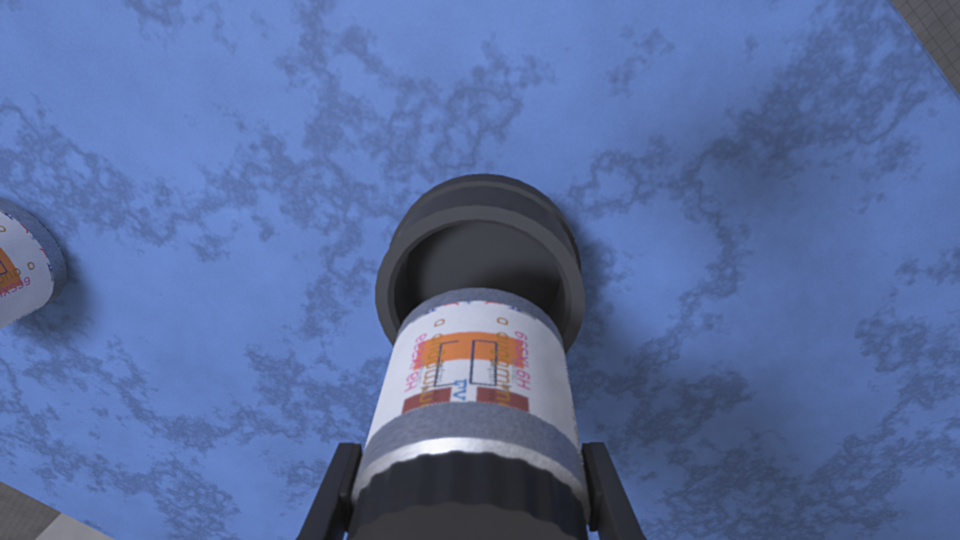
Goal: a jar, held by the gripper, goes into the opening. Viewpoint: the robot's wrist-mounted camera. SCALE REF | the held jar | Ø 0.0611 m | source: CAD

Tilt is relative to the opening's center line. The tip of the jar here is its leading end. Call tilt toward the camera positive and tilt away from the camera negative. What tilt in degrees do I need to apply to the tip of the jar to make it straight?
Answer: -7°
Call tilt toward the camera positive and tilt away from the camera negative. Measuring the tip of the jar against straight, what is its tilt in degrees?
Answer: +7°
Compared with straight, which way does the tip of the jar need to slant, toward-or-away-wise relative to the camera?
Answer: Away from the camera
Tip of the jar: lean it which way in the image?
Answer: Right
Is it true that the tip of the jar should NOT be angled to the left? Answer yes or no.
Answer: yes
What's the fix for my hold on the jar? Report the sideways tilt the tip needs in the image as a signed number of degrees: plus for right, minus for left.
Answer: 2°
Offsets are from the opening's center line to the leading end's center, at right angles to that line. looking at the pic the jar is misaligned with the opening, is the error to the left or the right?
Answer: to the right
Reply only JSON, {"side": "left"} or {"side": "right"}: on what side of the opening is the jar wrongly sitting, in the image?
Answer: {"side": "right"}
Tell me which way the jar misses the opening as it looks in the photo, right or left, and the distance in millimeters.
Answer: Right, 2.6 millimeters
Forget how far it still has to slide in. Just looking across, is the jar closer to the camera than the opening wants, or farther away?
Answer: farther away
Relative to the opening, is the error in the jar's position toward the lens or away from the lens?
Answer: Away from the lens
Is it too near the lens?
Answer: No
